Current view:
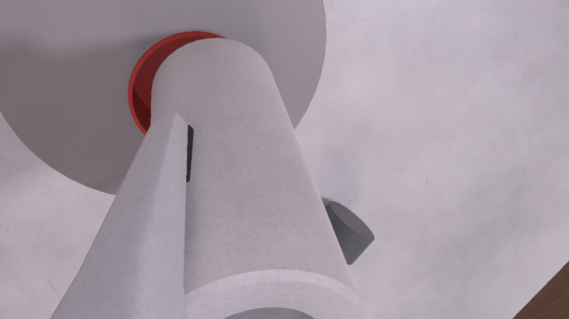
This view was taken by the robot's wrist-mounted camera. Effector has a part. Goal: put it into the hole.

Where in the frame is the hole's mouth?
(194, 95)
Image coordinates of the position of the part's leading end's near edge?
(192, 41)
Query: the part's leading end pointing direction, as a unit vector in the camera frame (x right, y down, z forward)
[-0.12, -0.56, 0.82]
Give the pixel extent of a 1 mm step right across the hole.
3.2
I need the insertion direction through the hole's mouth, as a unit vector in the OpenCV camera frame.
[-0.19, -0.40, 0.90]
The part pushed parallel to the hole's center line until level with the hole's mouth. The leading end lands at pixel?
(211, 89)
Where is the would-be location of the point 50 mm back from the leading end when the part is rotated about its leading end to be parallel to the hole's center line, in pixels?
(252, 182)
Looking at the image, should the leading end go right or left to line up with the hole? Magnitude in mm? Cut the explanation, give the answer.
left, 5.7 mm
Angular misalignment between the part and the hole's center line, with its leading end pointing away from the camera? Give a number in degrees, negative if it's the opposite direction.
-8
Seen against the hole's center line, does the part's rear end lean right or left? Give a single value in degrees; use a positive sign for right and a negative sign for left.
-7
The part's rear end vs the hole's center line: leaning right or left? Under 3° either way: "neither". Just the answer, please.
left
